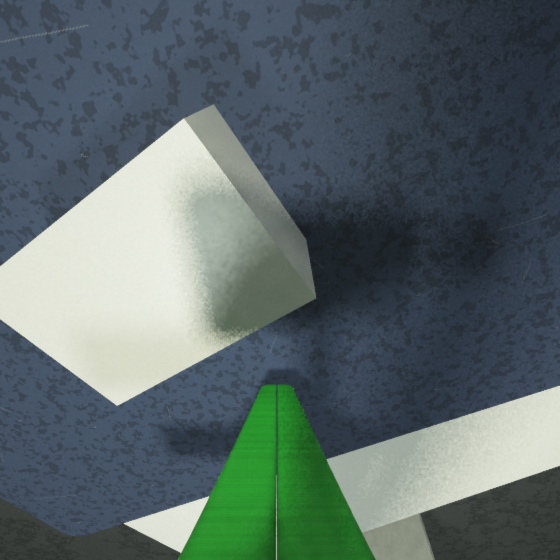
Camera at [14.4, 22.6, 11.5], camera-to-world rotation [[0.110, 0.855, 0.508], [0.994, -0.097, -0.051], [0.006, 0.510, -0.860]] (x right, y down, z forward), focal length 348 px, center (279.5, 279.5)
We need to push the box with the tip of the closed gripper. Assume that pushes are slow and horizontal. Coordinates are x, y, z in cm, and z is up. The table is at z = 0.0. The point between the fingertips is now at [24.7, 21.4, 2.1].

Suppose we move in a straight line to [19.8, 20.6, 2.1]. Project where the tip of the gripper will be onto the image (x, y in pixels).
[234, 280]

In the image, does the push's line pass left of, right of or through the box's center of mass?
Right of it

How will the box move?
It slides, and turns counterclockwise by about 15° (seen from above).

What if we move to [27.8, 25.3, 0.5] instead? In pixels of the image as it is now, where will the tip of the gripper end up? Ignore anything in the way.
[367, 400]

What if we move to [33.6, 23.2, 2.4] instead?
[332, 511]

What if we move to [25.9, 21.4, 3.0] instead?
[280, 426]

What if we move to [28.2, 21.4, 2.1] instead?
[286, 443]
